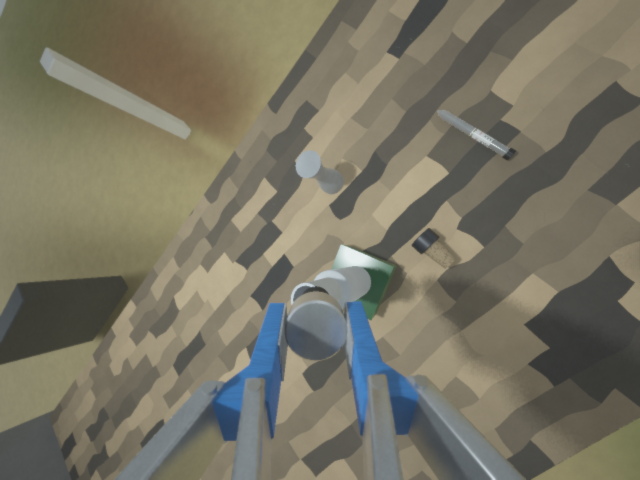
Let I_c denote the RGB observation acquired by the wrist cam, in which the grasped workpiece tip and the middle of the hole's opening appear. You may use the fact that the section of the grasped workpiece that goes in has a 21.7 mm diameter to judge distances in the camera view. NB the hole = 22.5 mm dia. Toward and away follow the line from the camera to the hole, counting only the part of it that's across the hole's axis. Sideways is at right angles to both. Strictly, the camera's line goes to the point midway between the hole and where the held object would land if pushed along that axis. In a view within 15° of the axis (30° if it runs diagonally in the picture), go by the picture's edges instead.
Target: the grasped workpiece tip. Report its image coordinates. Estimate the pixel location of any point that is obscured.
[315, 300]
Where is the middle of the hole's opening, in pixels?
[306, 300]
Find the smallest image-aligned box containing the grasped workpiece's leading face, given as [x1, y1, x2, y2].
[300, 286, 330, 315]
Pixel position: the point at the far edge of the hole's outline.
[294, 305]
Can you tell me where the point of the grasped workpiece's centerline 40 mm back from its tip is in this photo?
[316, 326]
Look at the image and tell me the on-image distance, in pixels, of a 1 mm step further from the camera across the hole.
1.2
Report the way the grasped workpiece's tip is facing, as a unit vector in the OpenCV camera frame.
[-0.03, -0.09, 1.00]
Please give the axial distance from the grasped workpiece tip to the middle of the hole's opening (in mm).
17.6 mm
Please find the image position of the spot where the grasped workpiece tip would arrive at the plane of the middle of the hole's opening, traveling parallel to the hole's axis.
[325, 296]
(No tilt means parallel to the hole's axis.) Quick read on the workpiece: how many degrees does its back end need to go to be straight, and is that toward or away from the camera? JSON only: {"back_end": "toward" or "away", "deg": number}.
{"back_end": "away", "deg": 20.0}
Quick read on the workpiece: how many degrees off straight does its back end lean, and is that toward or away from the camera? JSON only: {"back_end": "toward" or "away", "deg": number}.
{"back_end": "toward", "deg": 20.0}
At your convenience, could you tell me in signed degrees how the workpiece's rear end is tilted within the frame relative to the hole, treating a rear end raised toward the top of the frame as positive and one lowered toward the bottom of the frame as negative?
-16.6°
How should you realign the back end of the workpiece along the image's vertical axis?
Tilt it up
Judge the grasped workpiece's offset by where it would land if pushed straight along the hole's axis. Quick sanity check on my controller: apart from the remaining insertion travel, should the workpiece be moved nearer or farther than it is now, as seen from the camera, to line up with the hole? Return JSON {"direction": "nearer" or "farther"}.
{"direction": "farther"}
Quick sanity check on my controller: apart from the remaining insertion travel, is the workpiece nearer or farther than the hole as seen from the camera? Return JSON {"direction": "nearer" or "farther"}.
{"direction": "nearer"}
